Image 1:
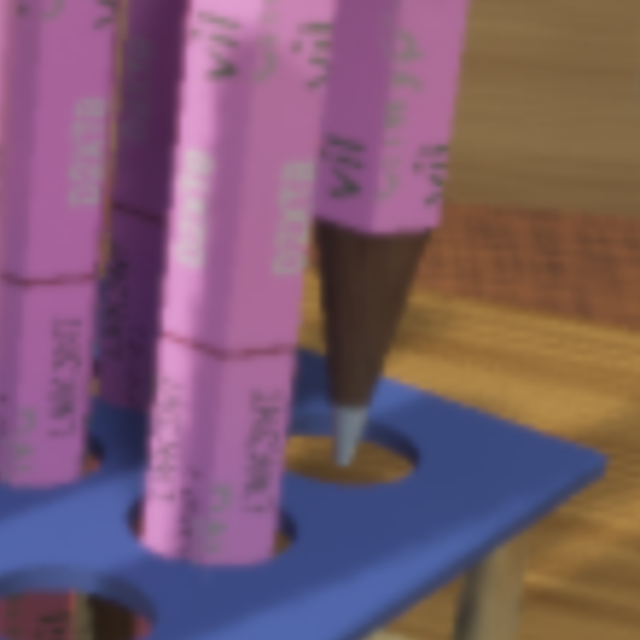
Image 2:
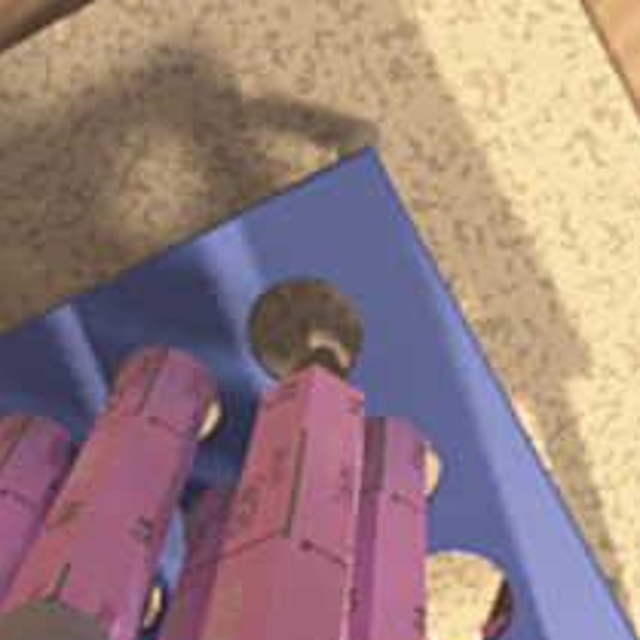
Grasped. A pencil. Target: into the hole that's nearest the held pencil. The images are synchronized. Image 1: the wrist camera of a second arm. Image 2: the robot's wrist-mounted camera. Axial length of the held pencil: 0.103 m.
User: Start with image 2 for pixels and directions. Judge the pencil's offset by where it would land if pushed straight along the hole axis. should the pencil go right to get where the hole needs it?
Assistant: no
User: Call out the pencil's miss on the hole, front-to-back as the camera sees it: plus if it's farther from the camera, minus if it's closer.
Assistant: +0.6 mm
